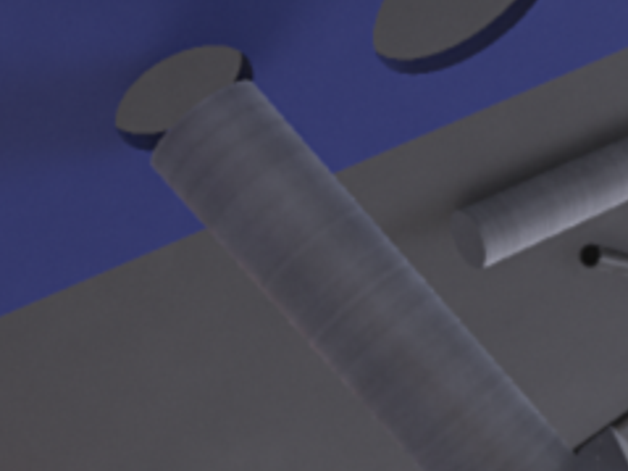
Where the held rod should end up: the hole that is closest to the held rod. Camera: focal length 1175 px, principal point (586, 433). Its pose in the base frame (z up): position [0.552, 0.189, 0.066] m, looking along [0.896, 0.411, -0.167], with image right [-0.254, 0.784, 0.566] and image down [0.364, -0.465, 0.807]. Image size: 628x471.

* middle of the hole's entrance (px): (186, 100)
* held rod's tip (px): (204, 125)
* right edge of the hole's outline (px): (250, 62)
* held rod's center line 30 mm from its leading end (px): (467, 425)
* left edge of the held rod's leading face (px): (152, 167)
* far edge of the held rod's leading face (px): (213, 143)
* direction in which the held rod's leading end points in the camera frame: [-0.65, -0.75, -0.10]
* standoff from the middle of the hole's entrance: 2.5 mm
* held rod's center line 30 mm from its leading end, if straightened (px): (419, 448)
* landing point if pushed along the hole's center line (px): (187, 100)
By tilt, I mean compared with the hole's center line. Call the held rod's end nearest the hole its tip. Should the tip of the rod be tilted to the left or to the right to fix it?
The tip should be tilted to the right.
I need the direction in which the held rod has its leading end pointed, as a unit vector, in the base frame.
[-0.20, -0.20, -0.96]
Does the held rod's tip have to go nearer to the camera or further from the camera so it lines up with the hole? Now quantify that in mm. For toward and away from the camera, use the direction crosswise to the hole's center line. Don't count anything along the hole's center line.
nearer, 0.1 mm
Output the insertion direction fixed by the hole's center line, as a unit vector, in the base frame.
[0.00, 0.00, -1.00]
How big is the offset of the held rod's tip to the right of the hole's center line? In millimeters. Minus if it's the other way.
0.0
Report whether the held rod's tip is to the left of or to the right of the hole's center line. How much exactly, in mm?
0.0 mm
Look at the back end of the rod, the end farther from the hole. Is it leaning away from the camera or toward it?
Away
